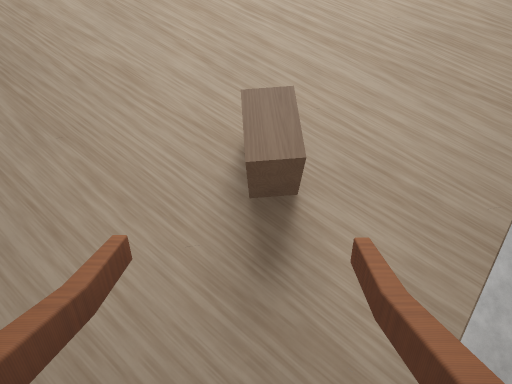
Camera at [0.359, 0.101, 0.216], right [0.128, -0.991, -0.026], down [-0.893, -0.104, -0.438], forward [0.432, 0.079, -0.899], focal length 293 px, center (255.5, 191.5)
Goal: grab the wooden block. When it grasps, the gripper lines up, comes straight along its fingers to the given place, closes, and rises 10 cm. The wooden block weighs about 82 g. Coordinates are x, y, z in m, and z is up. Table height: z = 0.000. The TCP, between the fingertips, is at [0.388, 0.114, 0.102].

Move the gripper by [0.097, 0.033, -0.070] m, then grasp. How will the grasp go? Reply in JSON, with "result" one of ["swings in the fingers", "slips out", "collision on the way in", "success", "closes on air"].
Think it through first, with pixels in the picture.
Open fingertips: [165, 143] and [280, 143]
Their height above the table: 0.032 m
Way in: a finger hits the wooden block at [283, 158].
Answer: {"result": "collision on the way in"}

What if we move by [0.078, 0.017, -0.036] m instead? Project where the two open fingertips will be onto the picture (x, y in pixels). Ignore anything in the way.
[166, 138] and [307, 139]

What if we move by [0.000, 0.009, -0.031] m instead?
[137, 262] and [315, 264]

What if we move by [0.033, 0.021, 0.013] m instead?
[92, 154] and [306, 155]

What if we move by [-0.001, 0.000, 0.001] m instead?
[128, 248] and [352, 251]
